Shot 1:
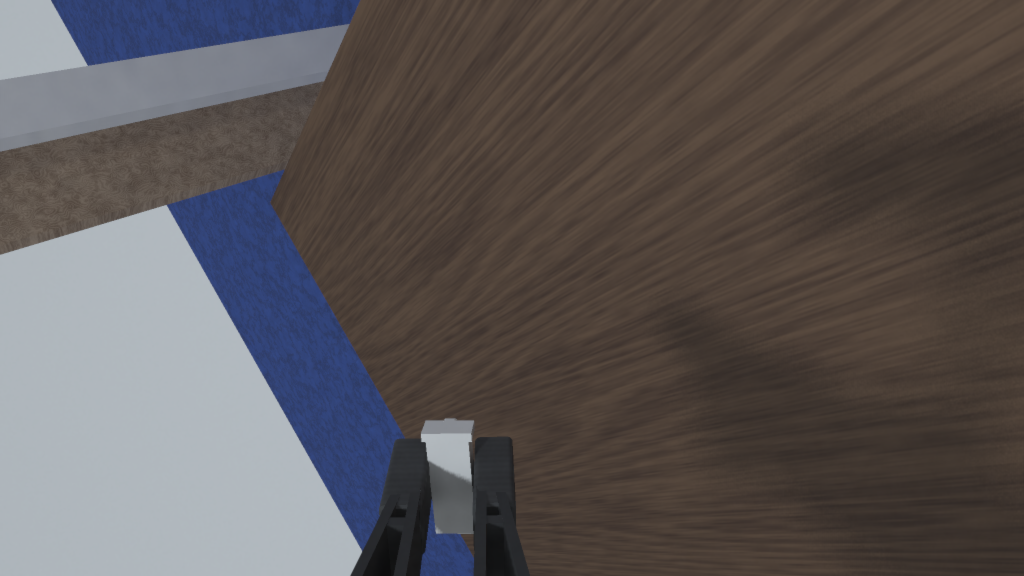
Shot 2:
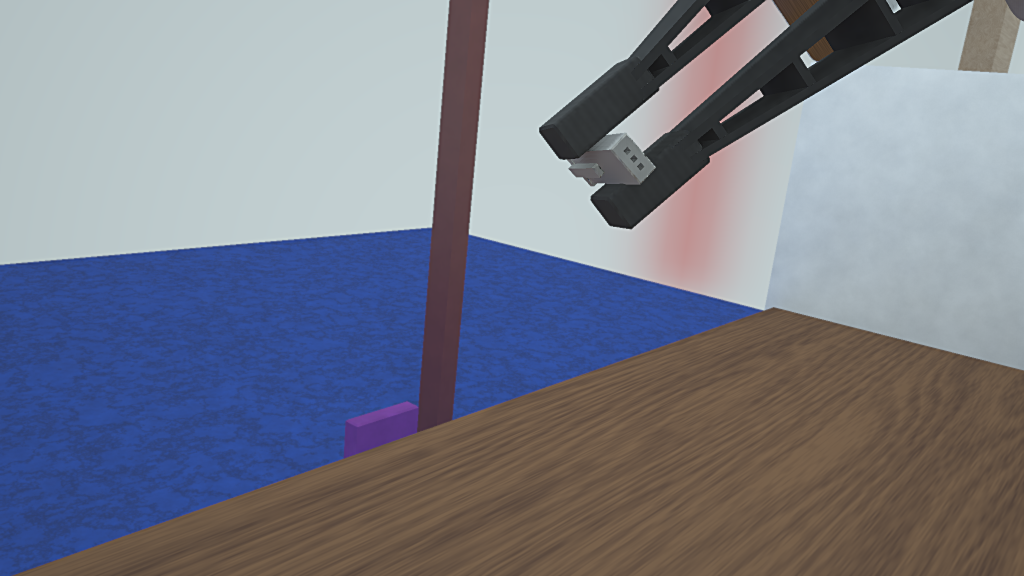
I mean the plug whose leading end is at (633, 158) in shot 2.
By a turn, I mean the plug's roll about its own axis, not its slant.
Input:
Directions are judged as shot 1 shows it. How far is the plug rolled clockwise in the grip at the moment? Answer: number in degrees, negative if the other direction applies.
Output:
6

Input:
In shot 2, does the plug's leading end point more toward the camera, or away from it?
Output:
toward
